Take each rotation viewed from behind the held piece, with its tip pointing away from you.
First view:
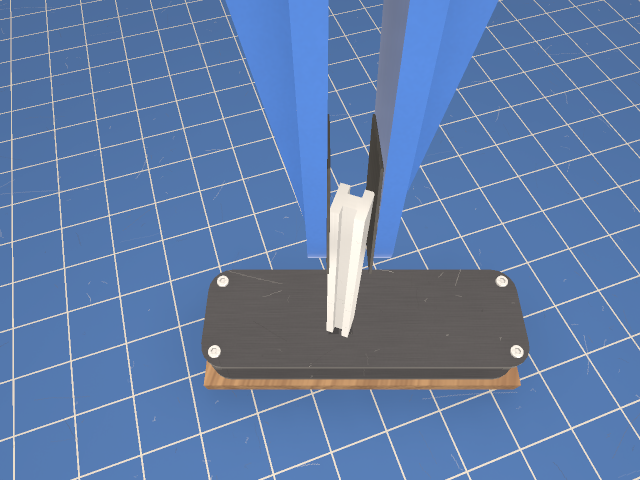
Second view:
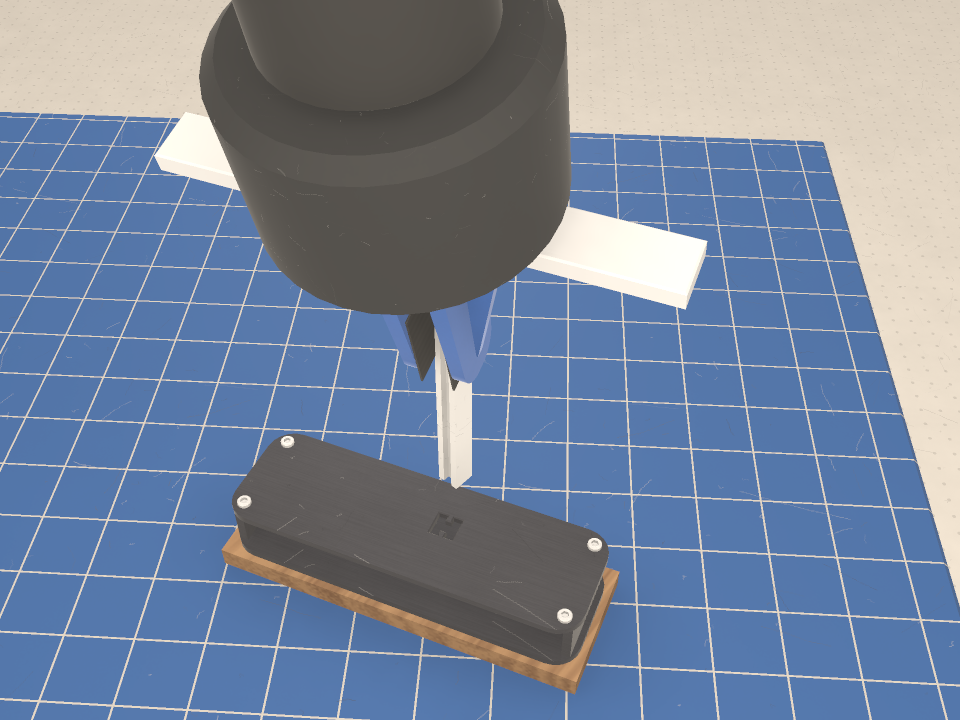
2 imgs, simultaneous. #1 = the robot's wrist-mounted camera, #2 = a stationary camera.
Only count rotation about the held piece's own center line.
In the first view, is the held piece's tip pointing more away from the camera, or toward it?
away
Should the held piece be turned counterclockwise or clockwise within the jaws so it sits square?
counterclockwise
